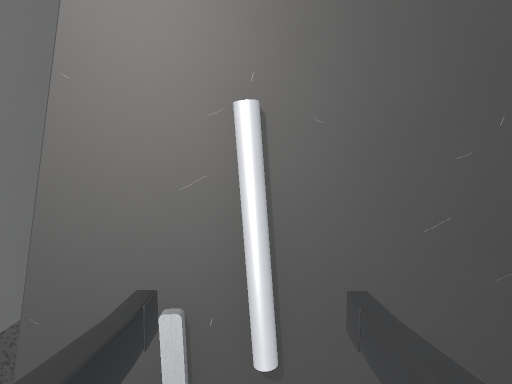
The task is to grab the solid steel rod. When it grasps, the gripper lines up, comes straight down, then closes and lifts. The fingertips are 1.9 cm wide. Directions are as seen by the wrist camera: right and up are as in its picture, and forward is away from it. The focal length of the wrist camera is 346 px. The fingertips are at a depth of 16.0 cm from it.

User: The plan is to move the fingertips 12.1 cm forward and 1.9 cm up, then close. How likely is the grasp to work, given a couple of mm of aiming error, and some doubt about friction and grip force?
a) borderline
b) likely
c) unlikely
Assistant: a

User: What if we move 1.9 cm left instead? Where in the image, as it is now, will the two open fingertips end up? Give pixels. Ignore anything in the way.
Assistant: (116, 310) and (305, 311)

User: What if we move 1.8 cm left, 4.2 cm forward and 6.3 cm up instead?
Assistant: (147, 177) and (297, 178)

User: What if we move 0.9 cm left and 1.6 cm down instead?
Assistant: (139, 345) and (327, 346)

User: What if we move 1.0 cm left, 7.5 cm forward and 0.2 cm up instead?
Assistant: (174, 269) and (302, 270)

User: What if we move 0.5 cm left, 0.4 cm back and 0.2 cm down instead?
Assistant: (144, 318) and (338, 319)

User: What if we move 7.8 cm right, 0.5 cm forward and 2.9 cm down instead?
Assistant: (325, 367) and (506, 368)

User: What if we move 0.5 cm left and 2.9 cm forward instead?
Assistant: (164, 291) and (323, 292)

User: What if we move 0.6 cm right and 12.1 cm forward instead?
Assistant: (207, 258) and (314, 259)
